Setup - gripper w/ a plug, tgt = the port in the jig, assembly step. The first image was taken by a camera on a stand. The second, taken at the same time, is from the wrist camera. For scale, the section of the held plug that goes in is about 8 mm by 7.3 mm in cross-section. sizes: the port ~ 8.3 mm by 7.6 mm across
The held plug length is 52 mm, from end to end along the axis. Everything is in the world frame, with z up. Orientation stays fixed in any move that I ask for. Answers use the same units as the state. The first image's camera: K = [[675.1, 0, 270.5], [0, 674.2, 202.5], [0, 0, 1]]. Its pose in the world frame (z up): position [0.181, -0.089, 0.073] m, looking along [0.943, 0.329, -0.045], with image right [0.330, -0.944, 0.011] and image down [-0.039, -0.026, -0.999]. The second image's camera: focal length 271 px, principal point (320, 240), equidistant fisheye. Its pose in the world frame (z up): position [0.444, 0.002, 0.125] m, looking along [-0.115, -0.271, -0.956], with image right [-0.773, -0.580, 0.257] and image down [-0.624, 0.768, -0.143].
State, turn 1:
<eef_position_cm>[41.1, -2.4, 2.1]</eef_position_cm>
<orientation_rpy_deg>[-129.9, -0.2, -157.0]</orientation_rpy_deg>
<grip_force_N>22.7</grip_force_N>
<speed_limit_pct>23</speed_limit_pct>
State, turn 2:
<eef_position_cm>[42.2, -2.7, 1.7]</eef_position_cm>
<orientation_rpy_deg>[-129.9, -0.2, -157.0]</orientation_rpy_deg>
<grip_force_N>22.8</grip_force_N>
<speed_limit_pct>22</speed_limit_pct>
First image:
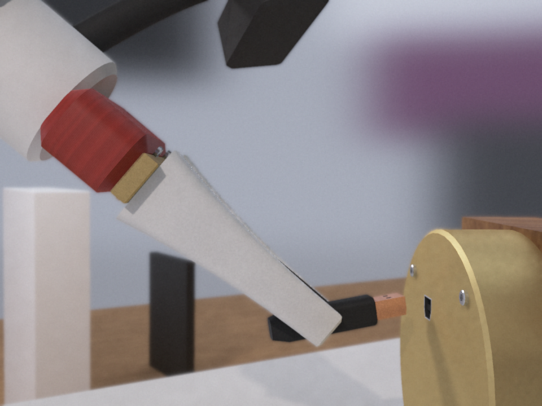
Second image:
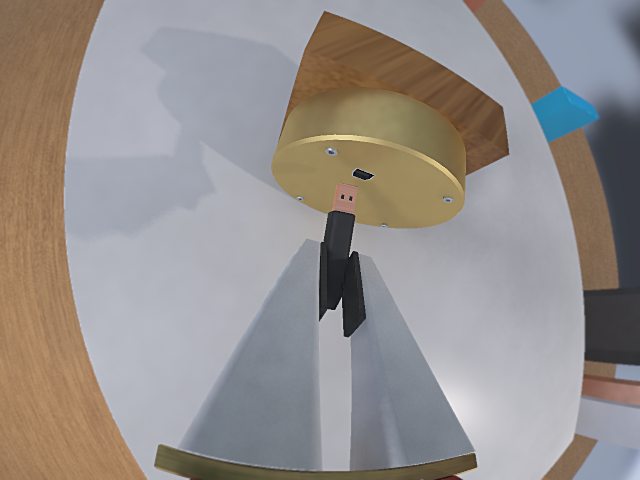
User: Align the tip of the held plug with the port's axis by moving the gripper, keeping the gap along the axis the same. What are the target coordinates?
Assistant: [41.6, -2.9, 1.7]

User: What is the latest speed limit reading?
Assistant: 22%

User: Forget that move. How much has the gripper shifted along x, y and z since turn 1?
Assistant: [1.1, -0.3, -0.4]

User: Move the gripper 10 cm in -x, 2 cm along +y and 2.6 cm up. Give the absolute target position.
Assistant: [32.2, -0.7, 4.3]
